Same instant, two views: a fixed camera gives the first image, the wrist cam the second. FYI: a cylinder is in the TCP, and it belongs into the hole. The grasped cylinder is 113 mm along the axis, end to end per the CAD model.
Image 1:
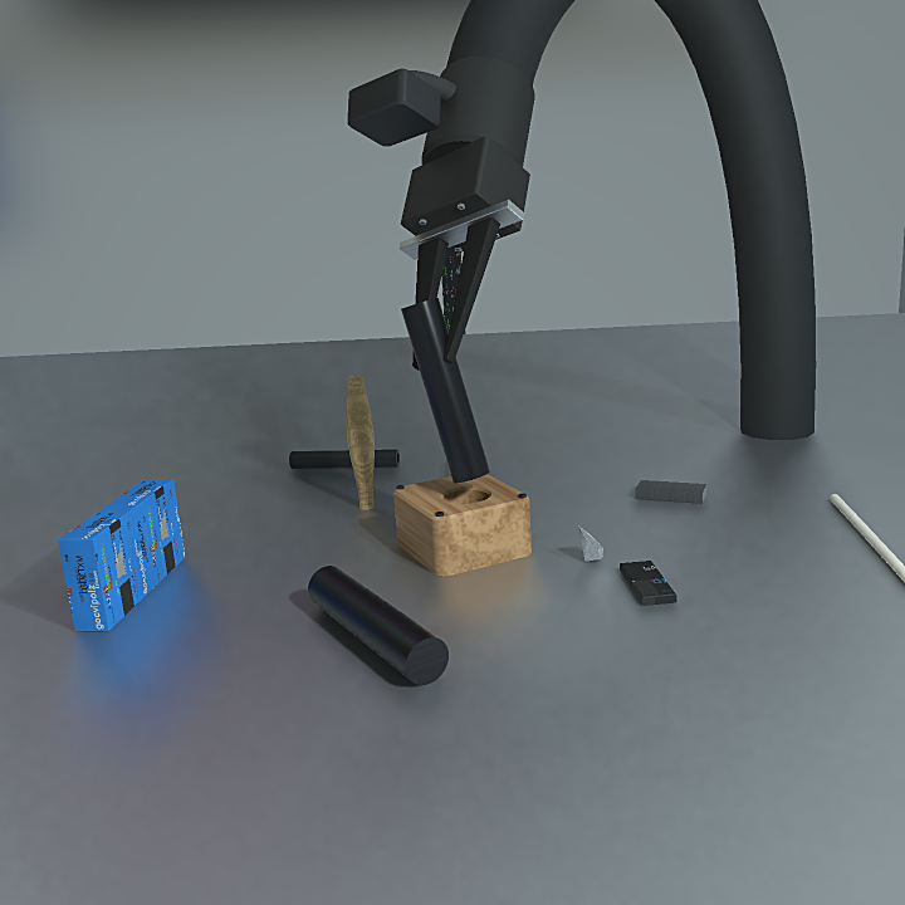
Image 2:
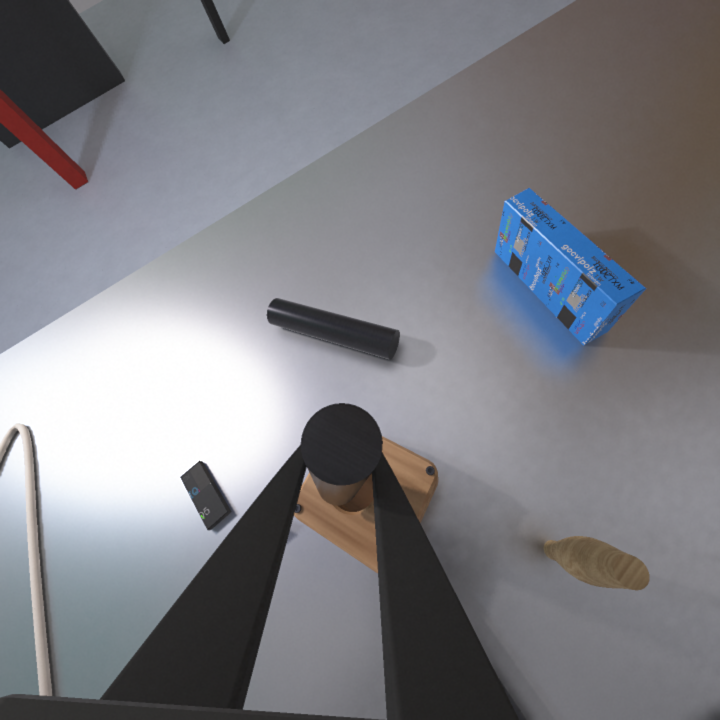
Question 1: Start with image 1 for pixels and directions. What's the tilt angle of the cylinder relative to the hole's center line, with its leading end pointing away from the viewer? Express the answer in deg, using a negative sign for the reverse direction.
-8
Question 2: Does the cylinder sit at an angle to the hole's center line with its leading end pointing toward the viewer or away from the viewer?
toward
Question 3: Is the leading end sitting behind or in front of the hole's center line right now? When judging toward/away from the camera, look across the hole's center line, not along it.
in front
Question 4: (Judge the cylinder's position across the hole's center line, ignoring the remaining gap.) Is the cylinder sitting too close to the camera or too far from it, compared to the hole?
Too close
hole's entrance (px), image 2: [352, 485]
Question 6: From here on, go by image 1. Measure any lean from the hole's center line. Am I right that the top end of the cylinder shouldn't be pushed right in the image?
No
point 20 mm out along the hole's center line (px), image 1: [464, 465]
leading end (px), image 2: [338, 483]
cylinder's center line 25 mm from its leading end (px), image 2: [338, 477]
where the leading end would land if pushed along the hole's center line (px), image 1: [472, 496]
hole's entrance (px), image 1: [465, 495]
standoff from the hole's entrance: 13.2 mm
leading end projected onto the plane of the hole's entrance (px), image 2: [343, 485]
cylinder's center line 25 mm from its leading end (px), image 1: [460, 439]
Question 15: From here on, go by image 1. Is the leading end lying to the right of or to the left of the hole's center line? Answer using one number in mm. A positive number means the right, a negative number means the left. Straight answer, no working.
4.2
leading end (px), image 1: [471, 476]
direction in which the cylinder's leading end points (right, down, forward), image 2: [-0.07, 0.42, 0.91]
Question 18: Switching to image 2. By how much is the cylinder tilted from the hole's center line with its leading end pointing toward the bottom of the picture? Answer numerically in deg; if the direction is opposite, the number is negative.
1
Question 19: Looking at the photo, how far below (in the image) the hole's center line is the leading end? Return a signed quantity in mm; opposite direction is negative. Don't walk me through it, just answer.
-0.5
